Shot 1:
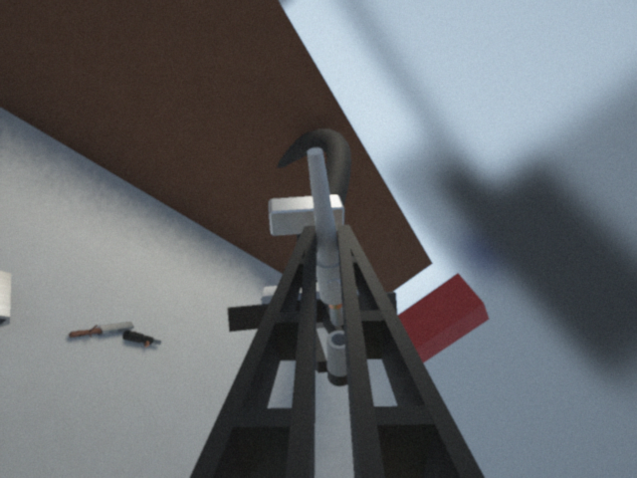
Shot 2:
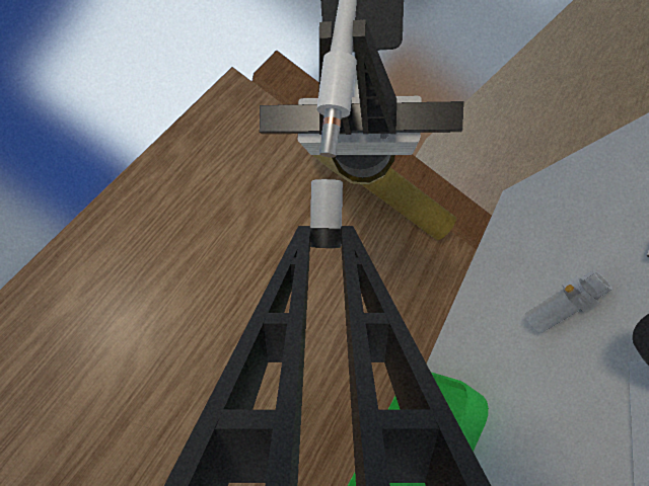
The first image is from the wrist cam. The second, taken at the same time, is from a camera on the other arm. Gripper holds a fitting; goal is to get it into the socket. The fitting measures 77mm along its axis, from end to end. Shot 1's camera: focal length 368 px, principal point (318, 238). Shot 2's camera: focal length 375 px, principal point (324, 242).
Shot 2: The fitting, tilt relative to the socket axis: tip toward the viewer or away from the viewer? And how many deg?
toward, 5.0°

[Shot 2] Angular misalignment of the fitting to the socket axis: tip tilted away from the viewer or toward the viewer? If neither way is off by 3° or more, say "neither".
toward

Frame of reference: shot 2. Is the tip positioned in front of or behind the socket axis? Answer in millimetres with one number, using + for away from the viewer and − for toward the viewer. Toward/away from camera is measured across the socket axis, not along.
-2.0

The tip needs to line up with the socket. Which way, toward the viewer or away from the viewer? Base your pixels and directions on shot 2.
away

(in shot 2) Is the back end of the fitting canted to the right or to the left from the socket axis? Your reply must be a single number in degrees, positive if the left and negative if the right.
-6.0

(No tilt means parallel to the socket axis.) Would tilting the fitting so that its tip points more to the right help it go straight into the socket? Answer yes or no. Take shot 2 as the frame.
yes

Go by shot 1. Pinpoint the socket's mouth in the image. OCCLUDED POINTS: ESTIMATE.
(339, 339)

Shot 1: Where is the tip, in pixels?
(338, 320)

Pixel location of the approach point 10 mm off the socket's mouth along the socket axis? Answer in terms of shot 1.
(339, 322)

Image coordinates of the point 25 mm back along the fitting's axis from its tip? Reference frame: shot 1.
(332, 277)

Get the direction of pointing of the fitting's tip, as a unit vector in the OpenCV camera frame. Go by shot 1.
[0.13, 0.80, 0.59]

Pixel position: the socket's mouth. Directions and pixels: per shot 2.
(327, 181)

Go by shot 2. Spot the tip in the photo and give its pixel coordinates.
(327, 155)

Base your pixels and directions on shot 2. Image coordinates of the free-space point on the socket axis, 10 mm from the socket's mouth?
(327, 153)

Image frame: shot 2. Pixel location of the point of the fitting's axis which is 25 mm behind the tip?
(336, 86)

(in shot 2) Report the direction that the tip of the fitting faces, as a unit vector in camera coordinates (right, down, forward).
[-0.13, 0.99, -0.04]

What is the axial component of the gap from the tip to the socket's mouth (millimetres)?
9.0 mm

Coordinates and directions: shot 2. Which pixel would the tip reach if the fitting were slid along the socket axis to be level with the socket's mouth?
(327, 180)

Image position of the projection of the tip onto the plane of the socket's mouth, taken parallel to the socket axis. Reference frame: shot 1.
(338, 336)
